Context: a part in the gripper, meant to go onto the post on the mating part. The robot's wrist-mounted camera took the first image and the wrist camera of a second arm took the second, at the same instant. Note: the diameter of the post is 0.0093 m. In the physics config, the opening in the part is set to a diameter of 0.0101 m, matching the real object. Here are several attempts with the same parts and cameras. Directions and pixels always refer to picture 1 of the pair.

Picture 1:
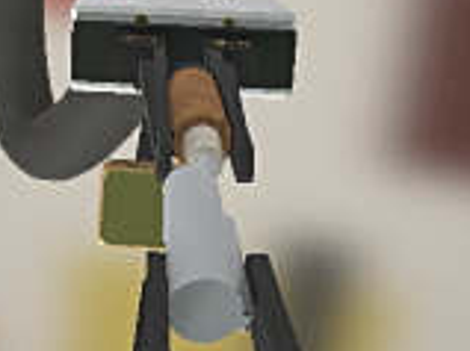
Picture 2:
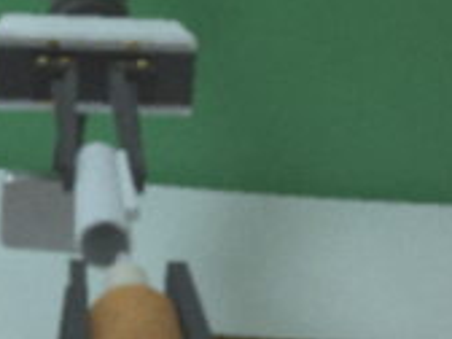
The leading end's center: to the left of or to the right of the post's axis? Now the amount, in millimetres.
left, 4.3 mm

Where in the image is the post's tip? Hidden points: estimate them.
[208, 178]

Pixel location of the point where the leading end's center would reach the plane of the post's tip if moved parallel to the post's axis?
[190, 189]

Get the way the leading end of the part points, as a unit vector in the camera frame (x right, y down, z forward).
[-0.02, -0.18, 0.98]

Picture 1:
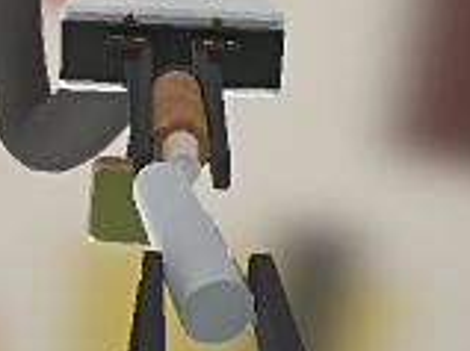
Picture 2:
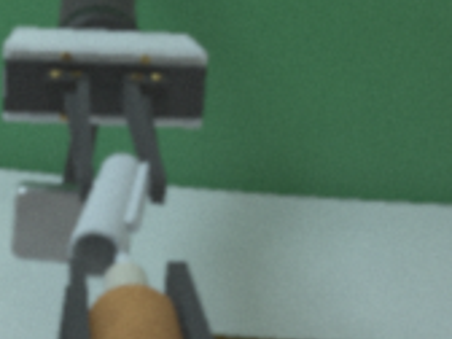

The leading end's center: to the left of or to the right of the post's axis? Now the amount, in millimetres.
left, 5.4 mm

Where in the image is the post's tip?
[184, 186]

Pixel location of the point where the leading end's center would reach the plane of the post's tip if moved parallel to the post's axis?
[159, 180]

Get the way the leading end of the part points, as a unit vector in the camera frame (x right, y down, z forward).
[-0.19, -0.21, 0.96]
